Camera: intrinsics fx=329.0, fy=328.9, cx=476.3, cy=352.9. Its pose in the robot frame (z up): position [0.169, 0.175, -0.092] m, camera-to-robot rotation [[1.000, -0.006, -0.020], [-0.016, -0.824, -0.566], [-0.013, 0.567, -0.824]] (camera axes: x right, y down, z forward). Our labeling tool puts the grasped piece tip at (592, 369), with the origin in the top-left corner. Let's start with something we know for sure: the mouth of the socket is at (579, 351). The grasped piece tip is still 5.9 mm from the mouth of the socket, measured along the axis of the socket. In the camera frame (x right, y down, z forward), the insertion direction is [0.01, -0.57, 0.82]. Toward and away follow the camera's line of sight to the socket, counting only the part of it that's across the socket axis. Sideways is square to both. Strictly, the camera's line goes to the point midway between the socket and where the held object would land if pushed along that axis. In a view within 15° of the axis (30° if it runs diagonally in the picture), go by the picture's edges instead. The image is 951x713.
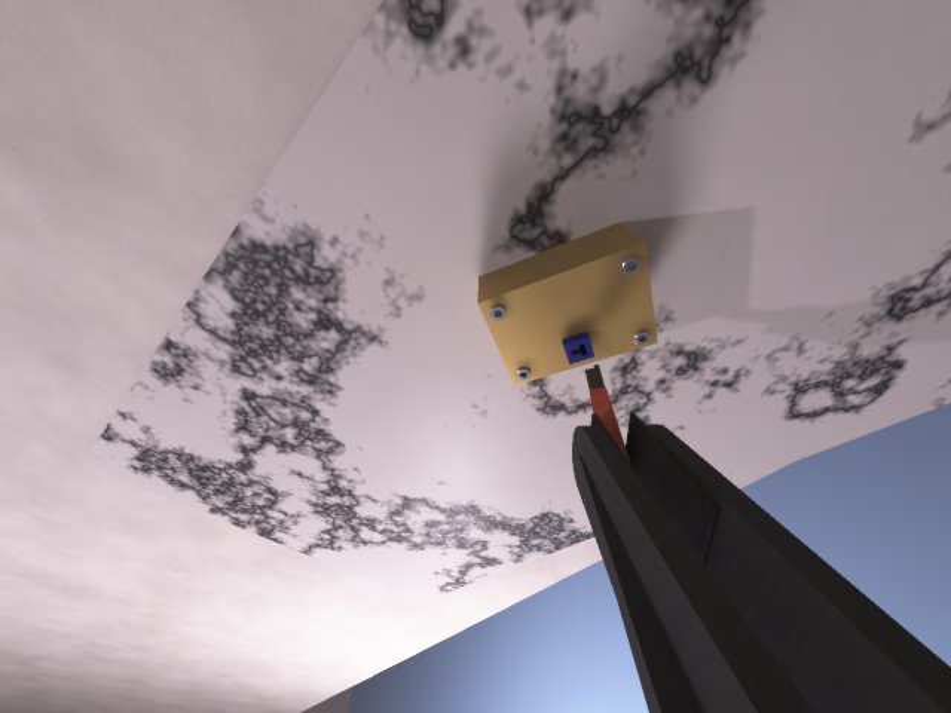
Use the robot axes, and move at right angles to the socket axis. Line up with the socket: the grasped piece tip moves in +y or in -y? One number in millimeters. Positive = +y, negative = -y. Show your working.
Move right ≈ -1.5 mm, along [0.88, 0.47, 0.00]
Move away from the camera ≈ -5.2 mm, along [0.47, -0.88, 0.00]
y: -1.5 × 0.47 + -5.2 × -0.88 = 3.9 mm
Answer: 3.9
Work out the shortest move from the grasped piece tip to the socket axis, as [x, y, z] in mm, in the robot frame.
[-3.8, 3.9, 0.0]
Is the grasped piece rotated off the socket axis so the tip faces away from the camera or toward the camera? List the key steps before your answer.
Tip at (592, 369)
20 mm back along its center line: (604, 419)
If it were straight, that would be at (609, 408)
The difference has a component of 10.8 px away from the camera
At about 2.21 px/mm, that's 10.8 / 2.21 = 4.9 mm
Its tail end leans asin(4.9 / 20) = 14° that way, so its tip points toward the camera
Answer: toward
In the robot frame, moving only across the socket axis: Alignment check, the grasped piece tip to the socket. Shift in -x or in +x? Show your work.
Move right ≈ -1.5 mm, along [0.88, 0.47, 0.00]
Move away from the camera ≈ -5.2 mm, along [0.47, -0.88, 0.00]
x: -1.5 × 0.88 + -5.2 × 0.47 = -3.8 mm
Answer: -x
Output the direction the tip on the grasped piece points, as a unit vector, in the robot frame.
[0.01, 0.28, -0.96]
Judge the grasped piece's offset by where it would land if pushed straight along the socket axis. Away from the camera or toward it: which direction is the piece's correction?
Toward the camera.
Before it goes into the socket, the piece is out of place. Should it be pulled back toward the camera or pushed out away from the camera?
Pulled back
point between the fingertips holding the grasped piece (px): (609, 442)
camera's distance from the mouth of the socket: 12.7 cm
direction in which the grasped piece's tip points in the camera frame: [0.02, -0.78, 0.63]
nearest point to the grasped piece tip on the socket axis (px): (583, 360)
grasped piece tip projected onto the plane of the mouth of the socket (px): (587, 359)
